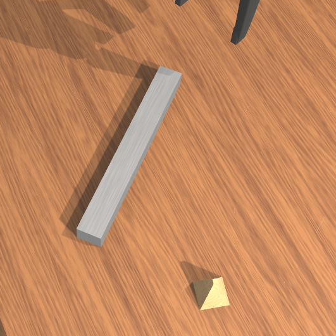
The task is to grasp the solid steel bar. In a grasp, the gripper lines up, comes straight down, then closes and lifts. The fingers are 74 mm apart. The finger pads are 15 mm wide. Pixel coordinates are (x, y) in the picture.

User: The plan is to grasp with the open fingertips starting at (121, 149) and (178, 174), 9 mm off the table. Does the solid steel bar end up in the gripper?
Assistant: No.
